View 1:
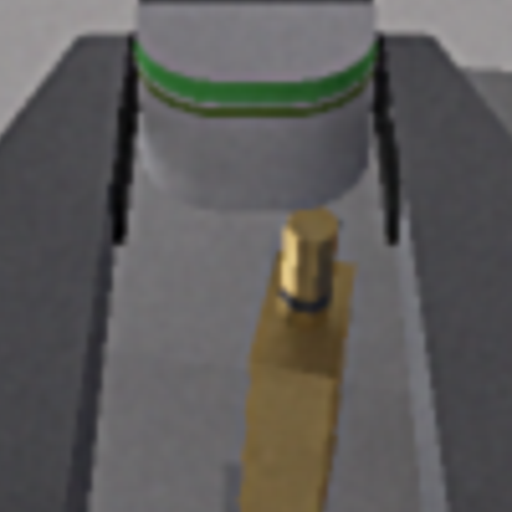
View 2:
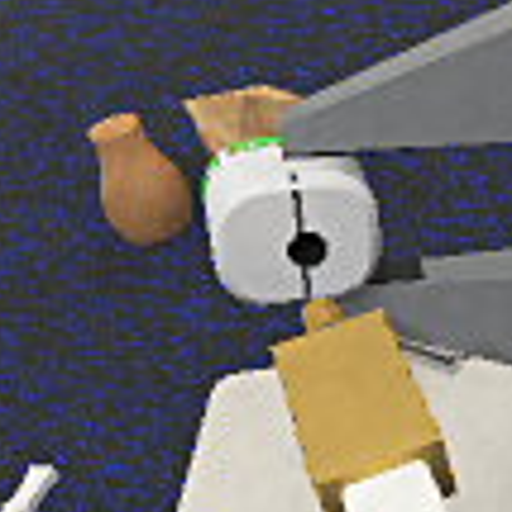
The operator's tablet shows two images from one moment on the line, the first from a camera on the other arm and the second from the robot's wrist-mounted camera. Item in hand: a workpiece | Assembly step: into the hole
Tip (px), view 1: (313, 222)
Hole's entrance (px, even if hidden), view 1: (266, 141)
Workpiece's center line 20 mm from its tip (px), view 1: (300, 354)
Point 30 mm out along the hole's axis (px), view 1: (265, 342)
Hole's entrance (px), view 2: (307, 250)
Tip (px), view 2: (320, 313)
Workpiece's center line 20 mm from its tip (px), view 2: (345, 378)
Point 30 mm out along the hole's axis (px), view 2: (337, 349)
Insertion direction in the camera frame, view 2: [-0.23, -0.59, 0.78]
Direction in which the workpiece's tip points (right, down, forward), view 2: [-0.27, -0.54, 0.80]
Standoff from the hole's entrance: 11 mm
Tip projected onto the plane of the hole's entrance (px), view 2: (310, 278)
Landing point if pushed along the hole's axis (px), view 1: (315, 140)
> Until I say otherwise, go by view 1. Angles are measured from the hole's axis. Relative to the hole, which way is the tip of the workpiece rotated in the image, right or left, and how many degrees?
Right, 3 degrees
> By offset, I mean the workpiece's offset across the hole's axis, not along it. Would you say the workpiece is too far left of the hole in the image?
No
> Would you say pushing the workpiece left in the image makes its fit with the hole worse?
No
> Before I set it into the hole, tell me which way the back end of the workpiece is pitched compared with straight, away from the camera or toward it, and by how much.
Toward the camera by 2°
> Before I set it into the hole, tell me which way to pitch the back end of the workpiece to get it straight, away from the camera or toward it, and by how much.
Away from the camera by 2°
